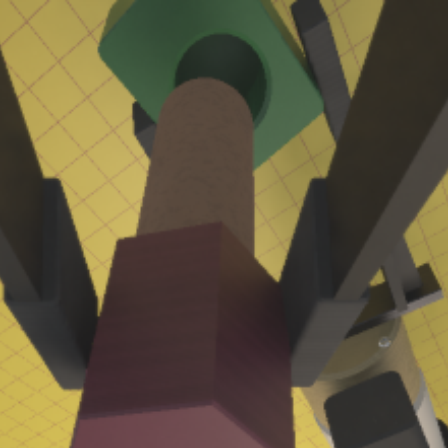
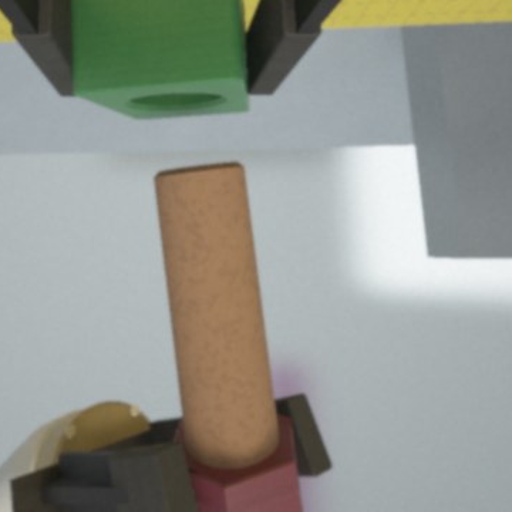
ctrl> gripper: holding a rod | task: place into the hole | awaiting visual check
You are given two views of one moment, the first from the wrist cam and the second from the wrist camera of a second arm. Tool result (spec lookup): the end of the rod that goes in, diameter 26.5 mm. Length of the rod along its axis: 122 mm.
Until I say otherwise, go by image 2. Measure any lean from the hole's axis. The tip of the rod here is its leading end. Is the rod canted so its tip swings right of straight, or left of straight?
Left
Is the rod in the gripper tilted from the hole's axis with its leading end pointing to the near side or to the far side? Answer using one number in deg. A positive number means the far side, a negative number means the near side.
+1
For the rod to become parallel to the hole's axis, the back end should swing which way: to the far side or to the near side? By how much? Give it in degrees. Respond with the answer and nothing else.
1 degree to the far side
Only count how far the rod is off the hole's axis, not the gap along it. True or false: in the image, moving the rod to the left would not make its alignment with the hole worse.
True
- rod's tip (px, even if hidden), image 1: (205, 129)
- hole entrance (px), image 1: (220, 90)
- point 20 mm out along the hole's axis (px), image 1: (222, 117)
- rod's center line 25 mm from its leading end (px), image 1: (201, 174)
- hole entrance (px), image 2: (175, 103)
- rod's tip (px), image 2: (198, 166)
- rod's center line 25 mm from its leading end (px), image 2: (208, 252)
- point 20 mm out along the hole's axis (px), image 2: (178, 171)
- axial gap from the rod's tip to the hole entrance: 18.9 mm
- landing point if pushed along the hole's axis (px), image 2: (195, 101)
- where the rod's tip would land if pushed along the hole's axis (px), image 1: (204, 103)
